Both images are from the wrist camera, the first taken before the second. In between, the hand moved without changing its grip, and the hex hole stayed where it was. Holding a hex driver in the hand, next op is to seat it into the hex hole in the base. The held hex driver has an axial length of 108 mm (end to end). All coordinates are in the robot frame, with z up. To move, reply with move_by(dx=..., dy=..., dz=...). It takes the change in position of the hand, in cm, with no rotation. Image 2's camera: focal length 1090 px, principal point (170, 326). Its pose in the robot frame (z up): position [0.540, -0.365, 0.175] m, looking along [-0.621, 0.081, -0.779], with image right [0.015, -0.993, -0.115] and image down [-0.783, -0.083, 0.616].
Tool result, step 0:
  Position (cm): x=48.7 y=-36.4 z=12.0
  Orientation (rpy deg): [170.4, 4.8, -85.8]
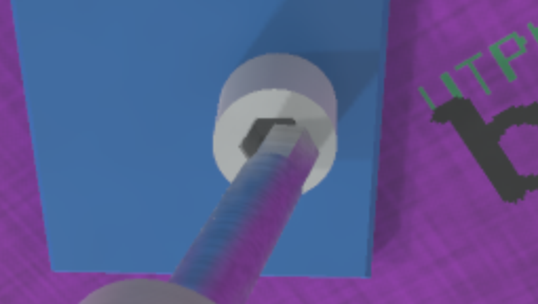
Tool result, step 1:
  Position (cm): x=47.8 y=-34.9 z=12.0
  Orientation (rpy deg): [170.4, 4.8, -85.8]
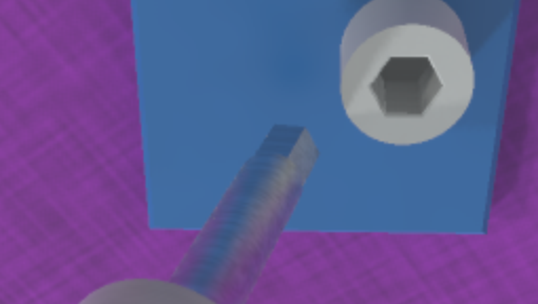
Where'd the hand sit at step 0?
x=48.7 y=-36.4 z=12.0
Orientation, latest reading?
[170.4, 4.8, -85.8]
